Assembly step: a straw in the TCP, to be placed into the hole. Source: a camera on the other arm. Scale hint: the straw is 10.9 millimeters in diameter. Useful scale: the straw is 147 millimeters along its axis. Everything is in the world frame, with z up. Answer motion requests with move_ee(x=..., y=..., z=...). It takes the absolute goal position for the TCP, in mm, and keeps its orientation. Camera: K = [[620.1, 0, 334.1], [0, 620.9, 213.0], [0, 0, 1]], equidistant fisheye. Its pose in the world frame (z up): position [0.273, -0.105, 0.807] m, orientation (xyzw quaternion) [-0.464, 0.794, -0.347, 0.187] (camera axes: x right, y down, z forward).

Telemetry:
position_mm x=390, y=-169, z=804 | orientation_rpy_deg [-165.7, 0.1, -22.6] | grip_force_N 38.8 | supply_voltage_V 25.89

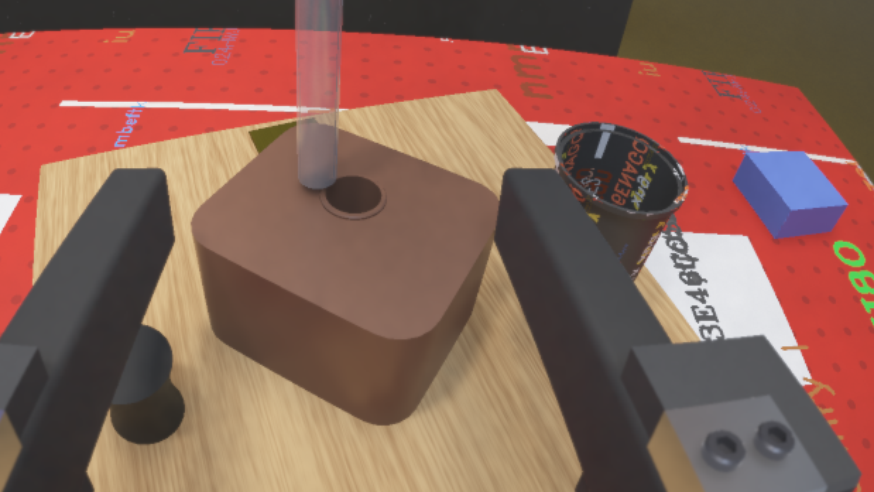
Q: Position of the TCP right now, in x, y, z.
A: x=390, y=-169, z=804
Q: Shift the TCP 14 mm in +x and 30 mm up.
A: move_ee(x=404, y=-169, z=834)
